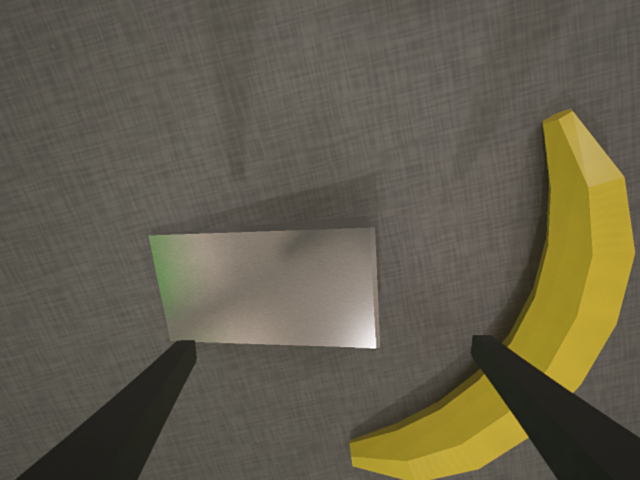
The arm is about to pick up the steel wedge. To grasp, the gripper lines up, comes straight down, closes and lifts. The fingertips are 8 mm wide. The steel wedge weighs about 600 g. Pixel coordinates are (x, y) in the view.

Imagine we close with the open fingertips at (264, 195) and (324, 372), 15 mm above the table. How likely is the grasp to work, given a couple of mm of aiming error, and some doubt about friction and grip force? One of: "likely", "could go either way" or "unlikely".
could go either way
